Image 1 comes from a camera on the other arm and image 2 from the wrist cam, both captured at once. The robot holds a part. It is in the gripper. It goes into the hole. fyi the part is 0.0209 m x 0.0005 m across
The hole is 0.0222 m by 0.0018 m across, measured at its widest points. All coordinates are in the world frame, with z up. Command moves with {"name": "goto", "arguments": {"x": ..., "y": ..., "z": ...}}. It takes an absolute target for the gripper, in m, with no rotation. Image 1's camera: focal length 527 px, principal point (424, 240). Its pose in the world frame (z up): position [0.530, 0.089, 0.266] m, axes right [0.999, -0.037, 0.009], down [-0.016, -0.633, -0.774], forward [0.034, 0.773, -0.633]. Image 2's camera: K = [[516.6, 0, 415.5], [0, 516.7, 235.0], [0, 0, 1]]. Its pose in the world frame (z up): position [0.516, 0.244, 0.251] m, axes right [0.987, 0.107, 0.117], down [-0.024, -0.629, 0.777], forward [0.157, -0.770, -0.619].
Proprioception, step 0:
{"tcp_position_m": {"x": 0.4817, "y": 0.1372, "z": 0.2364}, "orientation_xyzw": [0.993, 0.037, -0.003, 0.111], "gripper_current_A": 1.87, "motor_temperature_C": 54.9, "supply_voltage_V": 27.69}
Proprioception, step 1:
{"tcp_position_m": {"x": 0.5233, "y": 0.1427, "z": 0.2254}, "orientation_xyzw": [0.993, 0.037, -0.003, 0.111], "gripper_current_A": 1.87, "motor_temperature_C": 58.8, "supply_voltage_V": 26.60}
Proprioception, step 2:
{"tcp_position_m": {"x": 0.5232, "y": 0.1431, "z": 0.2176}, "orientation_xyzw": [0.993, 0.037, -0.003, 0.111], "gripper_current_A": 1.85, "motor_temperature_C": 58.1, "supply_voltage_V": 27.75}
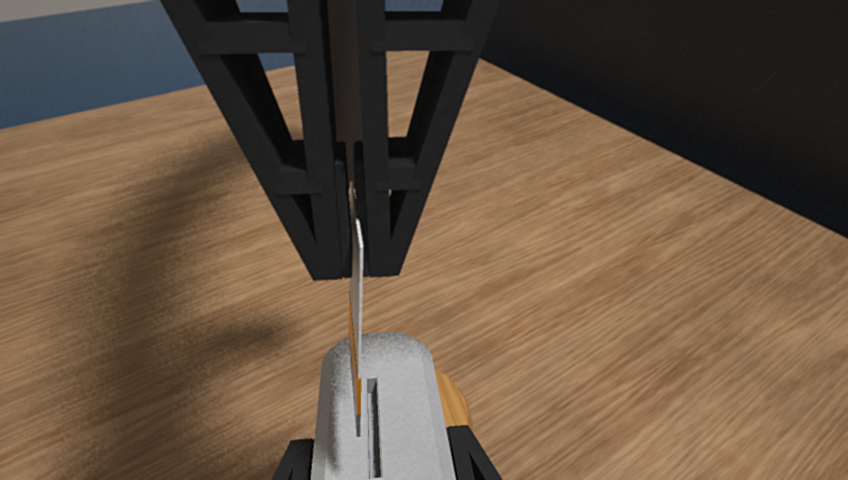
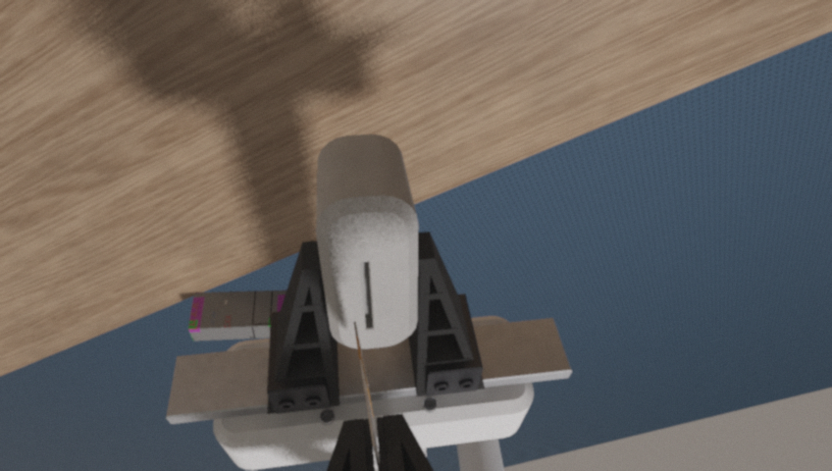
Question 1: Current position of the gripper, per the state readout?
{"x": 0.5232, "y": 0.1431, "z": 0.2176}
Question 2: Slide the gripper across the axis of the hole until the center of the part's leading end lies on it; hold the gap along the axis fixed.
{"name": "goto", "arguments": {"x": 0.5254, "y": 0.1476, "z": 0.2166}}
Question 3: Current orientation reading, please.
[0.993, 0.037, -0.003, 0.111]
